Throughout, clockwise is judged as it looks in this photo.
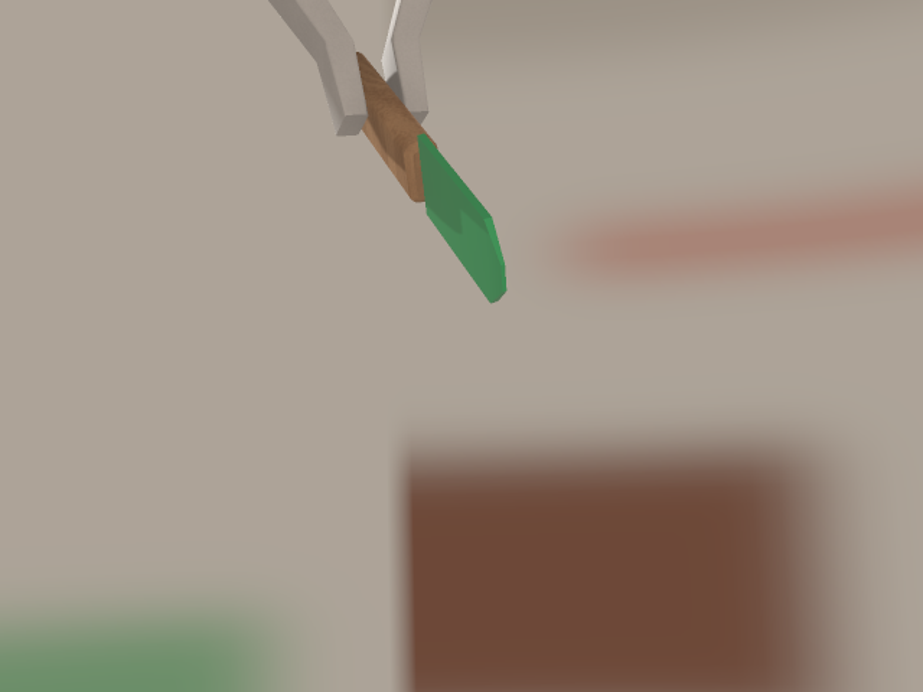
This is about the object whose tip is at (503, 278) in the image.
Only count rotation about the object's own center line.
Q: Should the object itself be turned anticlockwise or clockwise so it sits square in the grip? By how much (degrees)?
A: 11.1° clockwise
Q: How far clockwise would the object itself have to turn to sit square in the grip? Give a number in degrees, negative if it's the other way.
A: 11.1
